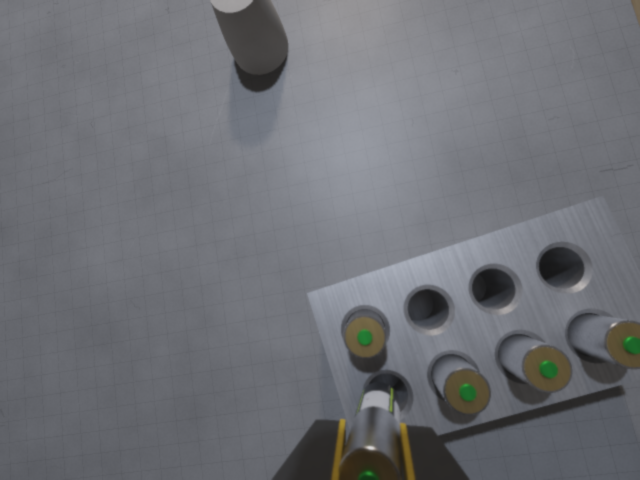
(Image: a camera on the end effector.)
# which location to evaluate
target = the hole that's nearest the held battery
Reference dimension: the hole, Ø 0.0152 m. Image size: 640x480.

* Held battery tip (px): [379, 401]
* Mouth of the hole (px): [387, 395]
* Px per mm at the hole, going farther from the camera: 2.9
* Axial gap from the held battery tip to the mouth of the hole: 0.0007 m
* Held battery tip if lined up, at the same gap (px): [387, 396]
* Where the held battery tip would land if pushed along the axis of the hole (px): [379, 401]
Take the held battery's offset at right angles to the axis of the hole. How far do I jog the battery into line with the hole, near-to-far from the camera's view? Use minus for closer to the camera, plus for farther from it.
-1.7 mm
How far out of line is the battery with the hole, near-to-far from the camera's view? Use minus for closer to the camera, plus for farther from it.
+1.7 mm
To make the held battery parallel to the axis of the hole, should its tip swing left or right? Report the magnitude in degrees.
Left, 5°
